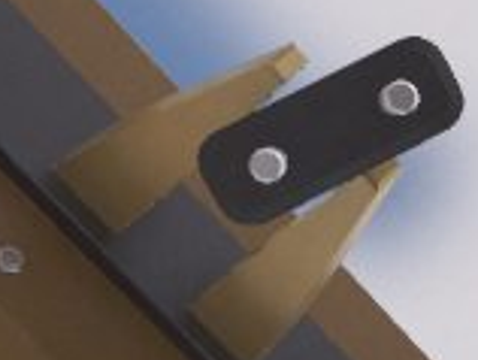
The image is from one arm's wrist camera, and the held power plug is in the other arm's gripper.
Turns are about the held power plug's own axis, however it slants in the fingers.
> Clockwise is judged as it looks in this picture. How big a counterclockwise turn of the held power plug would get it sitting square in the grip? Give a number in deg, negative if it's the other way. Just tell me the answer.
13
